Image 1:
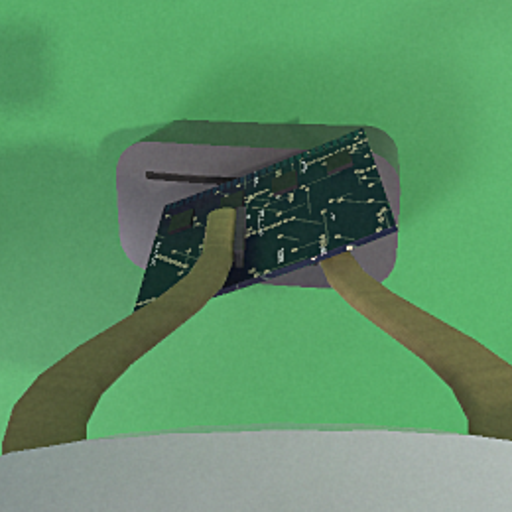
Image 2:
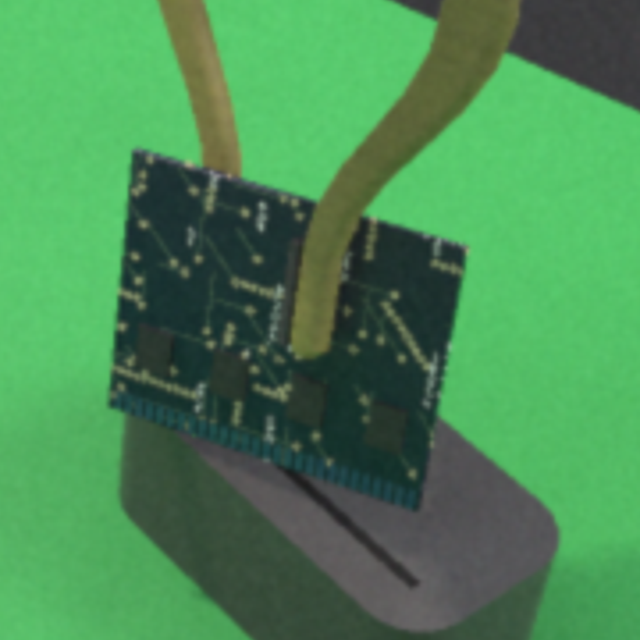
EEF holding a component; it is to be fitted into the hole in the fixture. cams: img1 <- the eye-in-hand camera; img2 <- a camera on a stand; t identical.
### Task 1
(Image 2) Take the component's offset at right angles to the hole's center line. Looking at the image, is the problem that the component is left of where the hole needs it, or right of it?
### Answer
It's left of it.
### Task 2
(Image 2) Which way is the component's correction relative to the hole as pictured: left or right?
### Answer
Right
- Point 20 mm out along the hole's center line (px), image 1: (228, 206)
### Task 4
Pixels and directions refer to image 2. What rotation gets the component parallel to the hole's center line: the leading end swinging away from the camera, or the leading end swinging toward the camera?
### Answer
Away
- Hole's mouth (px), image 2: (298, 479)
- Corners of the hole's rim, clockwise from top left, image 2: (185, 383), (195, 378), (421, 582), (410, 589)
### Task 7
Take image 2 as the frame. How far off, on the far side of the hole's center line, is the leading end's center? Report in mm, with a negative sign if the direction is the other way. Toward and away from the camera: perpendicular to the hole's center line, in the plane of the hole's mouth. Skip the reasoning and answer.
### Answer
0.2
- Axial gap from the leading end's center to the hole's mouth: 3.7 mm
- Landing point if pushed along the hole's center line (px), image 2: (258, 472)
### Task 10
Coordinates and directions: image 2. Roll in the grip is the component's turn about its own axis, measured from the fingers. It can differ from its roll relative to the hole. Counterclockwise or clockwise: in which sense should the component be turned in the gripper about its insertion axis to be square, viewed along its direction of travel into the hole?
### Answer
Clockwise
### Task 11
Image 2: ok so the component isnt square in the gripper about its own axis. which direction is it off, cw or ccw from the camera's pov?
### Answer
ccw
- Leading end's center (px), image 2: (260, 457)
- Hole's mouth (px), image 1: (246, 182)
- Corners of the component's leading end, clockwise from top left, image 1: (167, 204), (359, 128), (361, 133), (170, 208)
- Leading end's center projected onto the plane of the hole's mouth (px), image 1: (264, 167)
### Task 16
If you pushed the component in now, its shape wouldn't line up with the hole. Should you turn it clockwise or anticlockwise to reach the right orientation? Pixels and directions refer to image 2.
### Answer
Turn it clockwise.
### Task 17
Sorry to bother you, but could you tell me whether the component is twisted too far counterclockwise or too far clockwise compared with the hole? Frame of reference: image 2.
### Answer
Counterclockwise
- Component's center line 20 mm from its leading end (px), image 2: (274, 351)
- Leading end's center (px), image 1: (262, 171)
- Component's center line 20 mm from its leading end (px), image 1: (261, 209)
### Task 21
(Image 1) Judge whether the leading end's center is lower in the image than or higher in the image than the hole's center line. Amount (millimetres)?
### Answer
Higher, 4.6 mm
